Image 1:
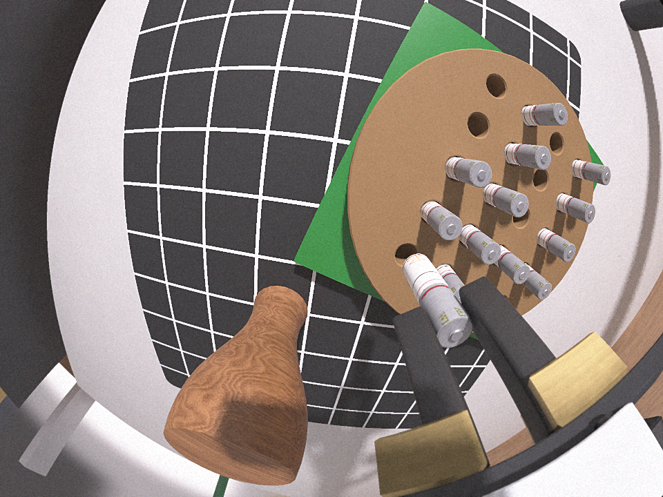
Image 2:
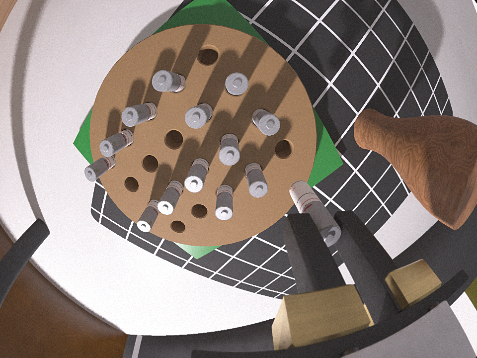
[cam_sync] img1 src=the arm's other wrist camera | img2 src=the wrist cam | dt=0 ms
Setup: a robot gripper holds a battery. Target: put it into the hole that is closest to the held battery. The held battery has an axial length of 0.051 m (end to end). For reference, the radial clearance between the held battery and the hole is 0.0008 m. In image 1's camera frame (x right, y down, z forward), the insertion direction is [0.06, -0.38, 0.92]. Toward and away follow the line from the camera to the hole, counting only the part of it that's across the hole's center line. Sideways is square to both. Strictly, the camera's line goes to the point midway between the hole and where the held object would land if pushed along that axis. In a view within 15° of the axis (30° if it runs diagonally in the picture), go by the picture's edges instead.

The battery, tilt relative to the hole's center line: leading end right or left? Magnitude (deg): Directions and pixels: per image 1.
left, 2°
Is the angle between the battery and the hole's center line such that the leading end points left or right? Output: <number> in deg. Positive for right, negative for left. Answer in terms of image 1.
-2
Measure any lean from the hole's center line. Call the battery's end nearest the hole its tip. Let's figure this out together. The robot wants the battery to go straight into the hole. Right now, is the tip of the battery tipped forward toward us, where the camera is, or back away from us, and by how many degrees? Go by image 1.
Forward toward us, 3 degrees.
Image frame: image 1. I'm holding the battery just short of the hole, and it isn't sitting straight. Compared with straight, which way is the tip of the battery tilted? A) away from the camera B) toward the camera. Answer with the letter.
B
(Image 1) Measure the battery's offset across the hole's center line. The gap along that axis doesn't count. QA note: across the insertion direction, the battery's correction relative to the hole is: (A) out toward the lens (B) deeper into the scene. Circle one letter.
B
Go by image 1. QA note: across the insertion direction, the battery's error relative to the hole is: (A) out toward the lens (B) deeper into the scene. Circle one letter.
A
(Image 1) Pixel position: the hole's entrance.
(406,255)
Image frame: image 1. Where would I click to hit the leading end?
(416,266)
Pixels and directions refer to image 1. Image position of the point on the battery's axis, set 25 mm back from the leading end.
(433,294)
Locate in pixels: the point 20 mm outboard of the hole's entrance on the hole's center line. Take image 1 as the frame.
(413,268)
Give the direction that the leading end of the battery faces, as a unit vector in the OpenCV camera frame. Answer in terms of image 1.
[0.01, -0.40, 0.92]
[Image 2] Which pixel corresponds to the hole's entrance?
(284,149)
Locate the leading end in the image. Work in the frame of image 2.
(299,189)
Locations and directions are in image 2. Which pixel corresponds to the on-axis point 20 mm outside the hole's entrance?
(291,156)
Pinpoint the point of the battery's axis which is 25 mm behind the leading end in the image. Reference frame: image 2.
(311,209)
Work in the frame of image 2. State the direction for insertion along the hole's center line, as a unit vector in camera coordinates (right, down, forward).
[-0.03, -0.44, 0.90]
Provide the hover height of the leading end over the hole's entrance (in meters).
0.0443 m
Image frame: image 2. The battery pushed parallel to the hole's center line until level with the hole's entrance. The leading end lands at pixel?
(282,165)
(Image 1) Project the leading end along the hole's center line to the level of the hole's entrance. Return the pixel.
(399,236)
